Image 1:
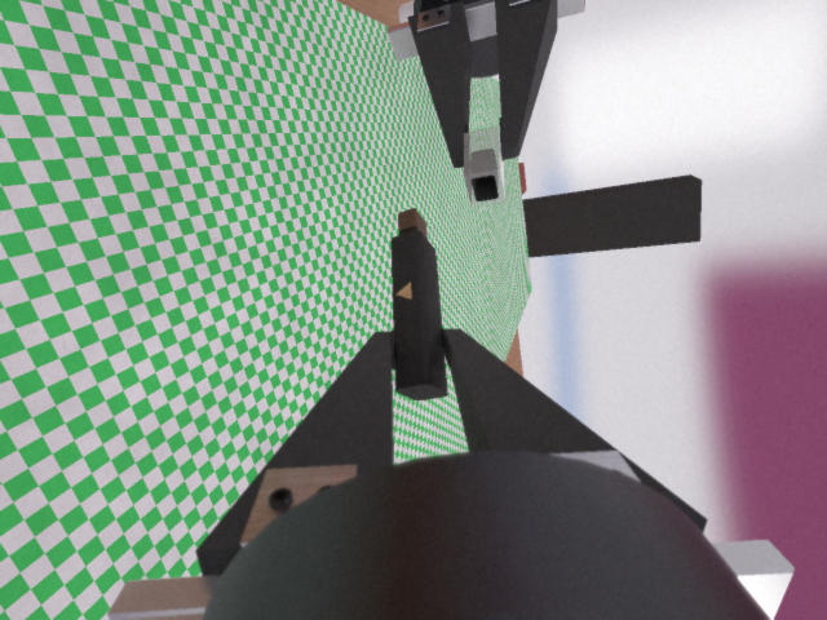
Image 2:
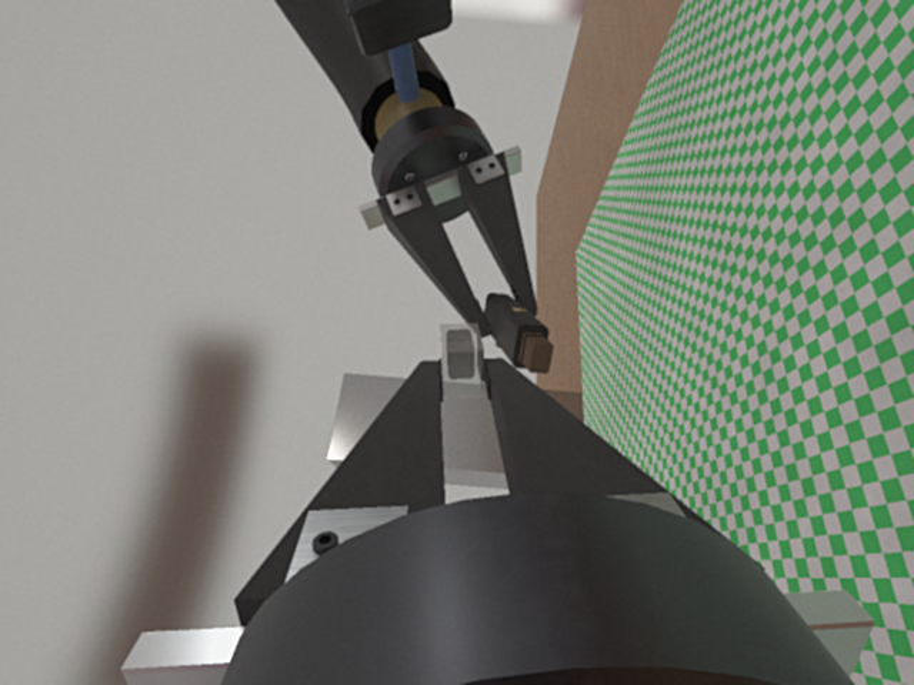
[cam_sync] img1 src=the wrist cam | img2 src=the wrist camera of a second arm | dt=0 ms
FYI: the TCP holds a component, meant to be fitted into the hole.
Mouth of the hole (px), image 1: (485, 188)
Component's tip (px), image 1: (412, 218)
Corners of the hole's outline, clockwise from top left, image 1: (470, 178), (494, 174), (499, 198), (476, 202)
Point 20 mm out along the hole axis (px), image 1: (485, 227)
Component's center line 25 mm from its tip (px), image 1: (415, 266)
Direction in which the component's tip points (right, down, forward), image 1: [-0.05, -0.90, 0.44]
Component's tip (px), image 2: (541, 359)
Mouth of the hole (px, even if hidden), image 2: (458, 345)
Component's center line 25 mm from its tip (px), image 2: (524, 340)
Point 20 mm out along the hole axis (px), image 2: (456, 327)
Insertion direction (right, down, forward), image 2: [0.05, 0.38, -0.92]
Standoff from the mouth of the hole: 2.5 mm
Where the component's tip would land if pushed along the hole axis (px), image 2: (543, 361)
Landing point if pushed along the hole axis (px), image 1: (412, 213)

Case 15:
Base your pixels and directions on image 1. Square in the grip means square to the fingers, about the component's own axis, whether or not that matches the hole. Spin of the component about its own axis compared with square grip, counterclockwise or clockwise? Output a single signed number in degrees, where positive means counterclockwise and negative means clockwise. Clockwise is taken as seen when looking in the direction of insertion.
27

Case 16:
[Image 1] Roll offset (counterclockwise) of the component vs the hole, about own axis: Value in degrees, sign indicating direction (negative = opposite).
8

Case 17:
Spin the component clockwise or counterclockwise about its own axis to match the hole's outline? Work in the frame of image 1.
Clockwise

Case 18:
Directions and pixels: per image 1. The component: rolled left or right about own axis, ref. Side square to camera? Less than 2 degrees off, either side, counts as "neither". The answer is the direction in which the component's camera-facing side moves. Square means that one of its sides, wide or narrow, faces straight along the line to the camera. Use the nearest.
Left

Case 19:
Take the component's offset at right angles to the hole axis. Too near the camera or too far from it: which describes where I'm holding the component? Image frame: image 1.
Too far from it.

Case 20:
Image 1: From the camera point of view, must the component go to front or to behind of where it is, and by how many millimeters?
To front, 16.3 mm

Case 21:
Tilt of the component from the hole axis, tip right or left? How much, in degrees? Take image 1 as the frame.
6 degrees left

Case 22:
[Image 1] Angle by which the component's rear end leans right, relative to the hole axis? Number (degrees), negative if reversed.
6

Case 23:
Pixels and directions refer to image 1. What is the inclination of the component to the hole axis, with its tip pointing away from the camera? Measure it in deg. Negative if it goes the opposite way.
-2
